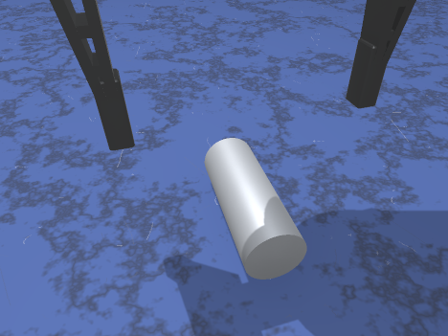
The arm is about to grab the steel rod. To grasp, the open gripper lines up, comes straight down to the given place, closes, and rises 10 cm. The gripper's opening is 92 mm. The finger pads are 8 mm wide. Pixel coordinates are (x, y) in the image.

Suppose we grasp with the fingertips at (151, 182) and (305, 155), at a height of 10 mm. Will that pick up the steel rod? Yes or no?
Yes
